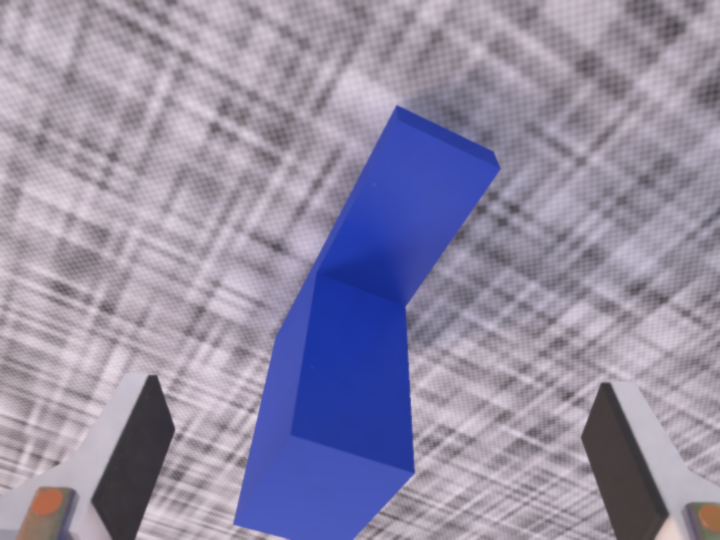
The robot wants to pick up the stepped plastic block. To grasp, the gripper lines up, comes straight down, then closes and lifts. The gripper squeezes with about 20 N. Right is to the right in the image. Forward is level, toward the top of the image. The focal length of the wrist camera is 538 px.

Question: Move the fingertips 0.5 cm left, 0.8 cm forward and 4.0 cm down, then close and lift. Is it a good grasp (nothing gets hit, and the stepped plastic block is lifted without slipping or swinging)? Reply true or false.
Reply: false
